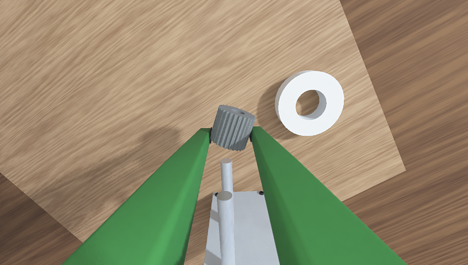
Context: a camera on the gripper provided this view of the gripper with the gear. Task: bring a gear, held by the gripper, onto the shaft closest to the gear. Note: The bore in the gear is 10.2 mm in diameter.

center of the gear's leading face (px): (227, 142)
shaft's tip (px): (226, 160)
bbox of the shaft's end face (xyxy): [220, 158, 231, 163]
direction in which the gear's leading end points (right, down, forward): [-0.31, 0.91, 0.29]
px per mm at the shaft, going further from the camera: 0.6
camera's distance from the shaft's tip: 16.7 cm

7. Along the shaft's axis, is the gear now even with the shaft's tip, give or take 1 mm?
no
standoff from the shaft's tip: 22.0 mm
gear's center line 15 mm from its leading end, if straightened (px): (226, 121)
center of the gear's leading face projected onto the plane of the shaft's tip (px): (228, 169)

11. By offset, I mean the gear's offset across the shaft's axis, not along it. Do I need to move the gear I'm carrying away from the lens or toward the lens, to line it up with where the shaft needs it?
I need to move it away from the lens.

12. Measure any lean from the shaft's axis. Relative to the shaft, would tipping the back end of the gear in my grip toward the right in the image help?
No
